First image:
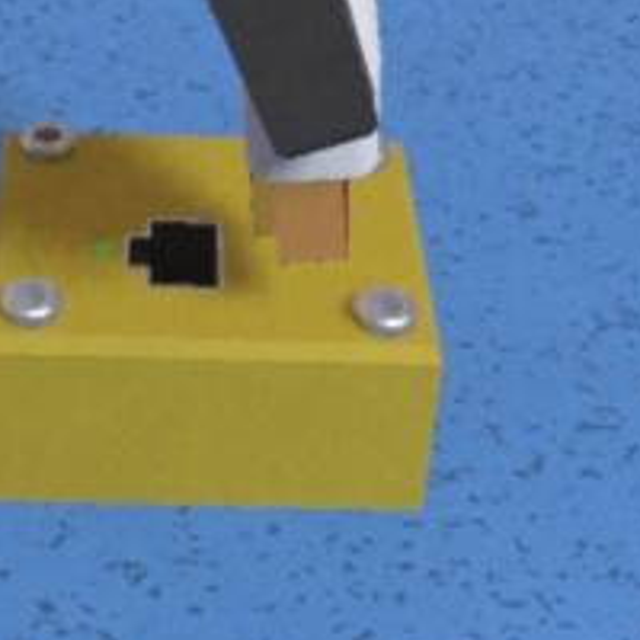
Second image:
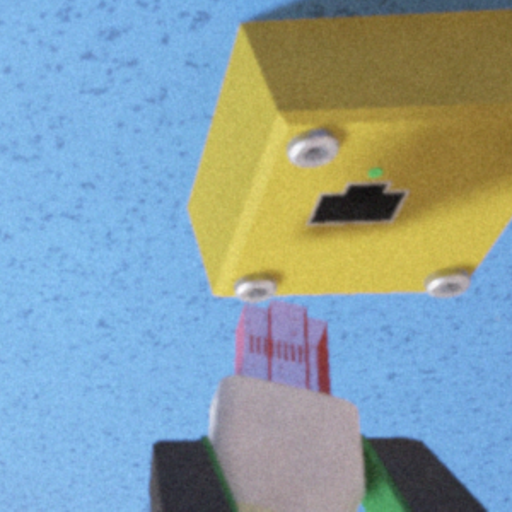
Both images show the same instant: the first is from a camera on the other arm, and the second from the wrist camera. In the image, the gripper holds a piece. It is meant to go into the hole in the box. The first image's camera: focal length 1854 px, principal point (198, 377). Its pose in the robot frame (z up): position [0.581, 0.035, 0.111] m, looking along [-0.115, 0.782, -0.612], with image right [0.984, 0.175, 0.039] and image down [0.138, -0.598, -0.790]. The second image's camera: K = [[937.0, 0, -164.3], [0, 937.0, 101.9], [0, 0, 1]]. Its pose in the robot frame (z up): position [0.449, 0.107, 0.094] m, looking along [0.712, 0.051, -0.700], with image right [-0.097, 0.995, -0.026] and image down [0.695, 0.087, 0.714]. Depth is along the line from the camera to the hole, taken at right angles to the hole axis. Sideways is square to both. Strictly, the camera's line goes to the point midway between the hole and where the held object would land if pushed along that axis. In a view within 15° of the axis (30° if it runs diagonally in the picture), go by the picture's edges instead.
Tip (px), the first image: (310, 216)
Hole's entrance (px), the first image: (183, 253)
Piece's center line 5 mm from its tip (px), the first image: (309, 181)
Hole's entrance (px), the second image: (356, 207)
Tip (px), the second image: (280, 324)
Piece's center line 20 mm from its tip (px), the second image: (281, 437)
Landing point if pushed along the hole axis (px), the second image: (256, 254)
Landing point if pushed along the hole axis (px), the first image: (300, 326)
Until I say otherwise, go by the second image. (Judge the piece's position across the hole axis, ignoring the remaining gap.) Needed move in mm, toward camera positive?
5.0 mm
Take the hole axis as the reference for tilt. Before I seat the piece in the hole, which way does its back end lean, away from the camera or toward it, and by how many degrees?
Toward the camera, by 13.0 degrees.
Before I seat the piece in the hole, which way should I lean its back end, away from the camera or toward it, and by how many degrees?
Away from the camera, by 13.0 degrees.
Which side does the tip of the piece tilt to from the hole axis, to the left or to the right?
Right
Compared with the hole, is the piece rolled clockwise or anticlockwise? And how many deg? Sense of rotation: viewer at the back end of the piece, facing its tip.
0.0°
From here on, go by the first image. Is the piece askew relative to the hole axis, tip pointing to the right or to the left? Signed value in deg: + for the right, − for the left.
+4.7
